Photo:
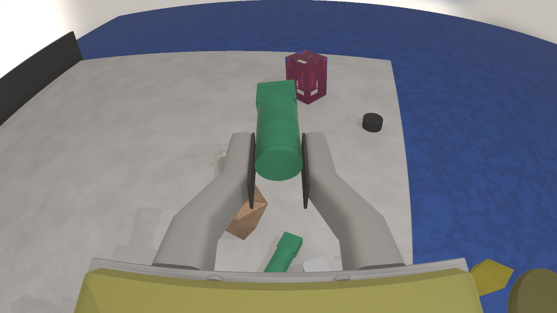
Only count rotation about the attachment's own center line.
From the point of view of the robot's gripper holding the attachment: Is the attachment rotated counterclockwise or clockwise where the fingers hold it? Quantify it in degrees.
Counterclockwise, 6°
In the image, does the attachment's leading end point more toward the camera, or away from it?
Away
